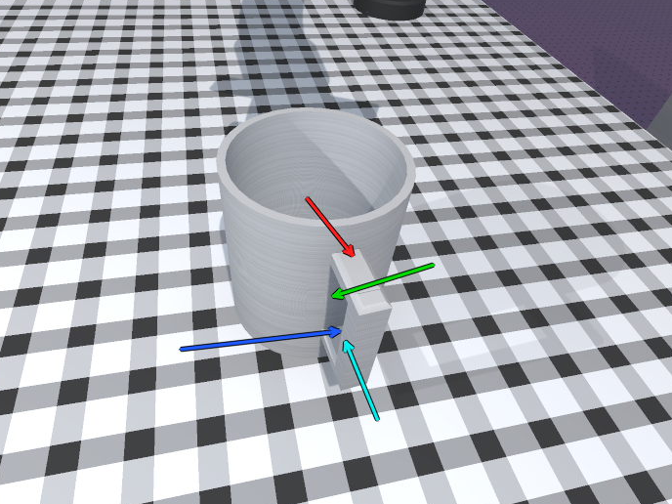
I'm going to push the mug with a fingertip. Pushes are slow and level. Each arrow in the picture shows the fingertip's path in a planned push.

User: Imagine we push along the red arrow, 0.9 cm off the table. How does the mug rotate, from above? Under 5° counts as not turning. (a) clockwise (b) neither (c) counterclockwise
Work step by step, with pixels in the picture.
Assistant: The push goes from [307, 198] to [352, 254].
In the picture, it goes mostly down.
The center of mass is at [313, 256]. Projected to the push's height, it's at [310, 293].
The push's line passes right of the center of mass.
Pushing down, right of the center of mass, turns it clockwise.
Answer: a
